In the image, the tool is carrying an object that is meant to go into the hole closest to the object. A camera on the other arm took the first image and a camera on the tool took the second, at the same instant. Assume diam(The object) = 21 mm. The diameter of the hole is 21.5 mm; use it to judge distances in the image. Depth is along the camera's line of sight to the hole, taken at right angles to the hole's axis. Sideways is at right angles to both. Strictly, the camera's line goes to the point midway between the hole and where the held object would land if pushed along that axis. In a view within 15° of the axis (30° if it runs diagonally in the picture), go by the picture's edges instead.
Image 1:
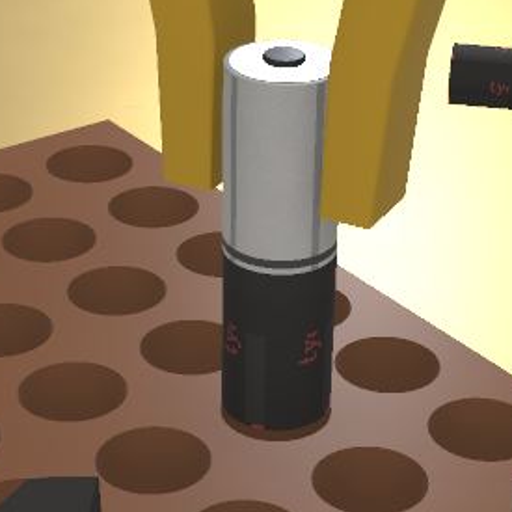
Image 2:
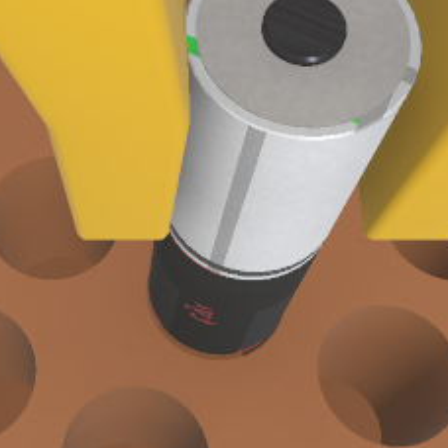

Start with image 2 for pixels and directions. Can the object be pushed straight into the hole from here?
Yes. It's lined up and straight, so guide it straight in.
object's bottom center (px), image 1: [276, 401]
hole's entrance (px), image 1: [275, 409]
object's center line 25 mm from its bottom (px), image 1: [278, 288]
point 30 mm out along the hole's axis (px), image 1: [279, 274]
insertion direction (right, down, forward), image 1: [-0.03, 0.85, 0.53]
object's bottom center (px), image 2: [216, 288]
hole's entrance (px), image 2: [215, 292]
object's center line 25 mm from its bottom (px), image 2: [237, 226]
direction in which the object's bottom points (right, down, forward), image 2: [0.00, 0.42, 0.91]
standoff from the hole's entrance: 2 mm
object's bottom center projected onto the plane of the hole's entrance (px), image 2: [215, 292]
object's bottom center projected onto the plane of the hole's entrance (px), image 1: [275, 409]
